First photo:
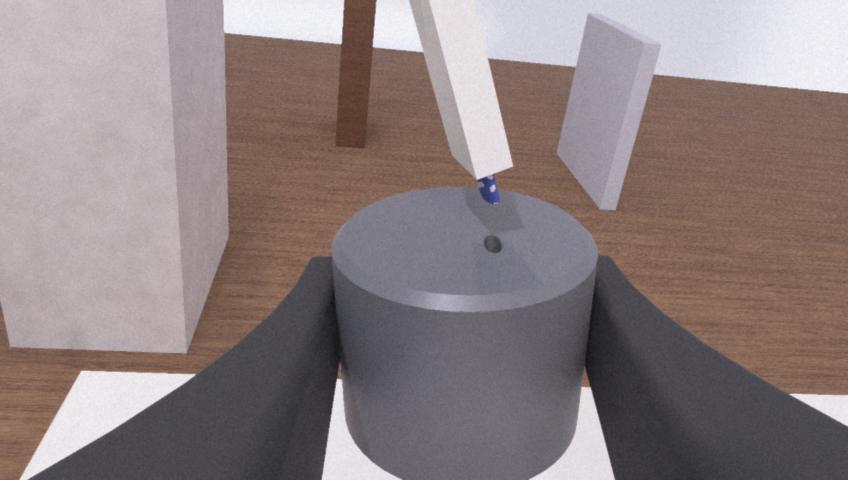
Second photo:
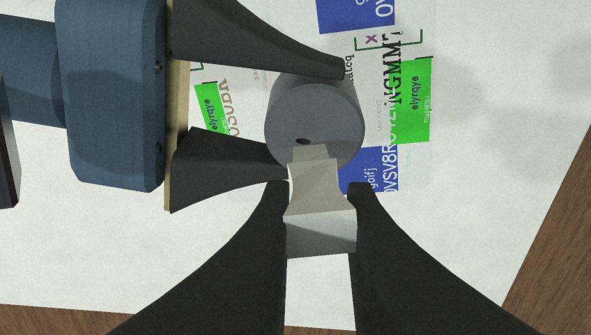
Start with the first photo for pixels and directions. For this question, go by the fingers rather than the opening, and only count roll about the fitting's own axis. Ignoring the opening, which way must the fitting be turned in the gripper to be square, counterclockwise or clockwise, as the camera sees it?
It must be turned clockwise in the gripper.

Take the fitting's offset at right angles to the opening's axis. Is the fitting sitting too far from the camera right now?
Yes

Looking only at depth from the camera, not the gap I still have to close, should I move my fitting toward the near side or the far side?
Toward the near side.

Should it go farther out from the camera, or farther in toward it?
Farther in toward the camera, 2 mm.

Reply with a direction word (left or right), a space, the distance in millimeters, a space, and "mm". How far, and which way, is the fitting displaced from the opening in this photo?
left 1 mm

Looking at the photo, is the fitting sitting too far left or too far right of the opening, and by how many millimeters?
Too far left, 1 mm

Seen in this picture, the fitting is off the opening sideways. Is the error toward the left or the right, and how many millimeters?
Toward the left, 1 mm

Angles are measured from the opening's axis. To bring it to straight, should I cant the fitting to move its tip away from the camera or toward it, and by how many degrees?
Tip toward the camera, 3°

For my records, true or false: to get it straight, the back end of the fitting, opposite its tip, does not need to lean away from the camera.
False

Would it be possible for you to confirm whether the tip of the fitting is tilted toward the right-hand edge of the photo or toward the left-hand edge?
It is tilted toward the right-hand edge.

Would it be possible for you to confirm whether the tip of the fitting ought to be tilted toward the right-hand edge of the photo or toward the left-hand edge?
It ought to be tilted toward the left-hand edge.

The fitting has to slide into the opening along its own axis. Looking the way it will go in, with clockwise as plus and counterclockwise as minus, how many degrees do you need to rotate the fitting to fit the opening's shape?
+15°
